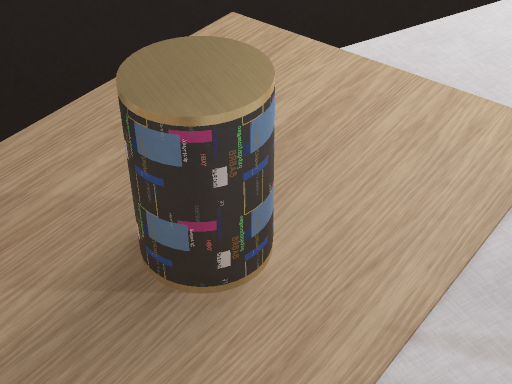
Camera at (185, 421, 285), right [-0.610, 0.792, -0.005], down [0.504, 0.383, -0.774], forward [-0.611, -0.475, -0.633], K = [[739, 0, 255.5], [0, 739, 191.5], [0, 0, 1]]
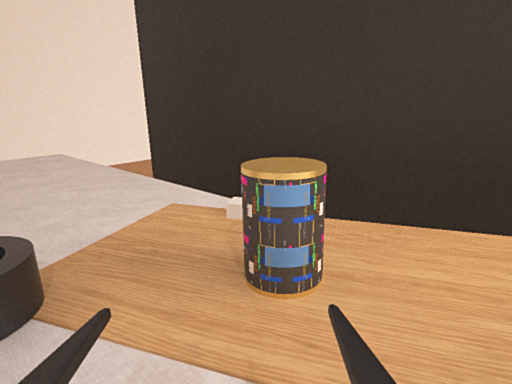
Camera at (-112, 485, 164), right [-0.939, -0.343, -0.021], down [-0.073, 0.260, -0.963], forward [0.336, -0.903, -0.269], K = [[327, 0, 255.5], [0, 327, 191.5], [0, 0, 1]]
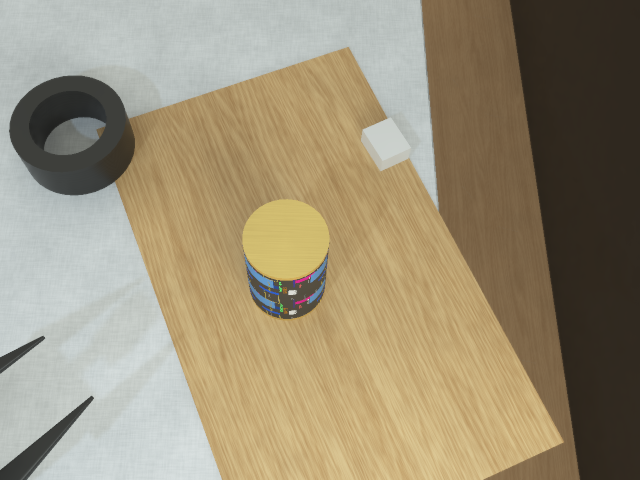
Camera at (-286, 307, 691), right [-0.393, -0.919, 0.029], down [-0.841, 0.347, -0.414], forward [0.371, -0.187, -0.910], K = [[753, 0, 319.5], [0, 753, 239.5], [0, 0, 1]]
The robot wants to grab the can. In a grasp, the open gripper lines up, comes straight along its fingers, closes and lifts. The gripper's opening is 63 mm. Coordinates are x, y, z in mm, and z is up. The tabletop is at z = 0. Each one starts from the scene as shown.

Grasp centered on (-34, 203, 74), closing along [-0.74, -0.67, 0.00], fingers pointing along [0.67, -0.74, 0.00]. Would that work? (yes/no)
no

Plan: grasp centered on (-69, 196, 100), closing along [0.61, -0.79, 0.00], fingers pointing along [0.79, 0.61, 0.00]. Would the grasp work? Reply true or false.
false

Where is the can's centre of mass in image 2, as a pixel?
(283, 223)
